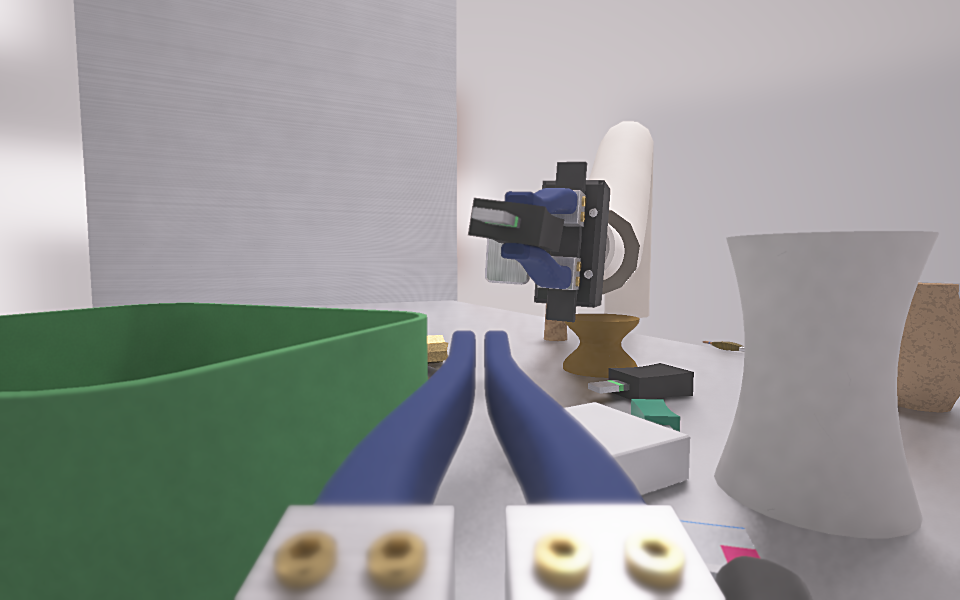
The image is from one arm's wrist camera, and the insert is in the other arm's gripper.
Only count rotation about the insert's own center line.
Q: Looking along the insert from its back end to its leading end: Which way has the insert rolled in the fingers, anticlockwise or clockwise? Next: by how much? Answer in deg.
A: 6° anticlockwise

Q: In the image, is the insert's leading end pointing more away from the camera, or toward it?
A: toward
